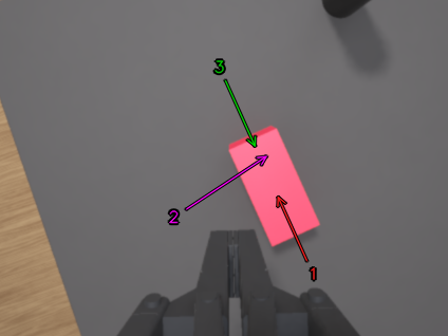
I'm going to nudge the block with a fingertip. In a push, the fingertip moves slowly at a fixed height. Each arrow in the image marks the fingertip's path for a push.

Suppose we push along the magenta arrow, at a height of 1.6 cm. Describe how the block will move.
It slides, and turns clockwise by about 40° (seen from above).
